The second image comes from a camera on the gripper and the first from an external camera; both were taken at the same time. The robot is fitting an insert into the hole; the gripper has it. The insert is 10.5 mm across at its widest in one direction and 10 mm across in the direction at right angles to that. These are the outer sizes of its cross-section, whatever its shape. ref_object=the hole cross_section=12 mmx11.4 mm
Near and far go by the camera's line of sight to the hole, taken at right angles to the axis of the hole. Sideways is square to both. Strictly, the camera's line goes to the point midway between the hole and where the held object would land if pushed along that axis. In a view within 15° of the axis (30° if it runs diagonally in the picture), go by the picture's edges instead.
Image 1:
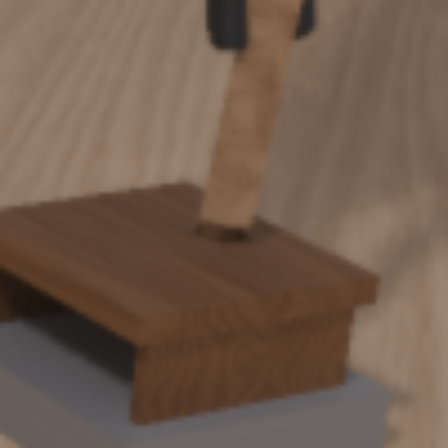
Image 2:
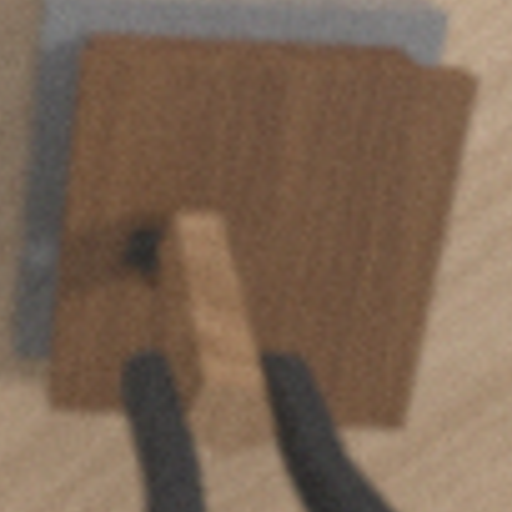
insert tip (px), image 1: [225, 218]
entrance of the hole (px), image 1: [221, 233]
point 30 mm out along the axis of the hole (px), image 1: [239, 89]
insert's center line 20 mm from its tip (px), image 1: [246, 121]
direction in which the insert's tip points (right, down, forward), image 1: [-0.16, 0.92, 0.34]
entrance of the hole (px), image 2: [154, 257]
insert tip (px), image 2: [195, 240]
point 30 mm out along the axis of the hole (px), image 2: [191, 354]
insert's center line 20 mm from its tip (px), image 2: [207, 301]
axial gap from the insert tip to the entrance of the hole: 5.6 mm
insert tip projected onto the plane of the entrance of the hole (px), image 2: [188, 225]
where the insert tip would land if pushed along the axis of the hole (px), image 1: [221, 245]
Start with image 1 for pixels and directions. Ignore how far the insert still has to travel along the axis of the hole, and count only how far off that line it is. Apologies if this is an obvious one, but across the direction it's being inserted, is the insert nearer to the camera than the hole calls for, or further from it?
nearer
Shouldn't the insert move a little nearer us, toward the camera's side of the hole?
No
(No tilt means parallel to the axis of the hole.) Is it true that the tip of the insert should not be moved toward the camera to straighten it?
Yes
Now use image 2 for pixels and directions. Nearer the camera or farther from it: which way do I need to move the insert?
Farther from it.
